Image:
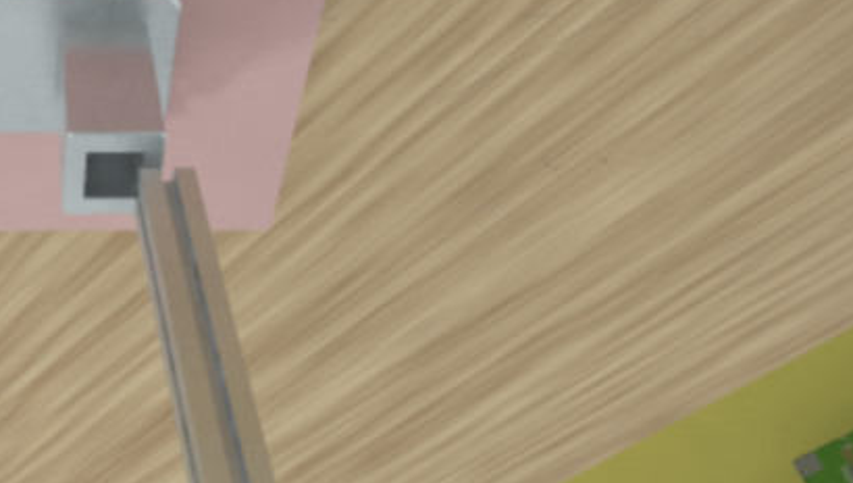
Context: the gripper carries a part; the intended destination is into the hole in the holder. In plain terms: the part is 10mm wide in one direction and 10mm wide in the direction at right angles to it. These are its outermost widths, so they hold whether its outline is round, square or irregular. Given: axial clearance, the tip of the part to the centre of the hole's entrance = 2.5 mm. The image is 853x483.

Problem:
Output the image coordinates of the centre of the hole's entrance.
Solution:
(112, 176)
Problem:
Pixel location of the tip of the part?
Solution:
(163, 190)
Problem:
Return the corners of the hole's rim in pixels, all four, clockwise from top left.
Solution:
(86, 151), (144, 151), (138, 199), (82, 199)
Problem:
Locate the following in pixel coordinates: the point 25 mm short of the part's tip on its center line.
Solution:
(185, 284)
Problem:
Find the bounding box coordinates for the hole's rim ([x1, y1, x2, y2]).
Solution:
[82, 151, 144, 199]
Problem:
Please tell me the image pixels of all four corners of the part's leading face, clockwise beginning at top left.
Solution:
(139, 169), (194, 167), (186, 211), (133, 212)
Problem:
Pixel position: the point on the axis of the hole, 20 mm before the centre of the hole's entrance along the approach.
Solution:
(120, 247)
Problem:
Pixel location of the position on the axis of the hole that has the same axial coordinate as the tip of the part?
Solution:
(113, 184)
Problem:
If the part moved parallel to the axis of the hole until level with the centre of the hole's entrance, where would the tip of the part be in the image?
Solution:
(162, 181)
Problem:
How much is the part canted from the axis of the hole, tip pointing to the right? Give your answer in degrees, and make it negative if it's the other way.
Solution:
-2.6
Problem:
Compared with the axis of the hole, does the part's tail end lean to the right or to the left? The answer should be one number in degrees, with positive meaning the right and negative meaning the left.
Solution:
2.6
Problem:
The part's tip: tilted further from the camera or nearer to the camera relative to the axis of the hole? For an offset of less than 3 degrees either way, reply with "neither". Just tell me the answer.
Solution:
neither
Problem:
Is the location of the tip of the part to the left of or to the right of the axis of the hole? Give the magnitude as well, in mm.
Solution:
Right, 8.8 mm
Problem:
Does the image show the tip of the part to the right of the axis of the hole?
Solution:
Yes
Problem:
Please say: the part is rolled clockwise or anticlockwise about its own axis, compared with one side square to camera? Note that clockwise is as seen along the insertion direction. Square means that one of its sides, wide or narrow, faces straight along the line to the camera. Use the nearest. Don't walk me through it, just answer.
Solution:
Clockwise
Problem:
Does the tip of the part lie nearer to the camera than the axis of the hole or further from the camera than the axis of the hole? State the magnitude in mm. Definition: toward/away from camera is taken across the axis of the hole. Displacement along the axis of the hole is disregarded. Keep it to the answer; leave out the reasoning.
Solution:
Further, 3.2 mm
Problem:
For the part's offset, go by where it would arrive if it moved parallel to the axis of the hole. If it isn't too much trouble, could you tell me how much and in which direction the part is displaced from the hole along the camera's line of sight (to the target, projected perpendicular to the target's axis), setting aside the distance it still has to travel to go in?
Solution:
3.2 mm away from the camera
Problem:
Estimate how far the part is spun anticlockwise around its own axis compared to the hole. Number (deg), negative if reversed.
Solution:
-0.2
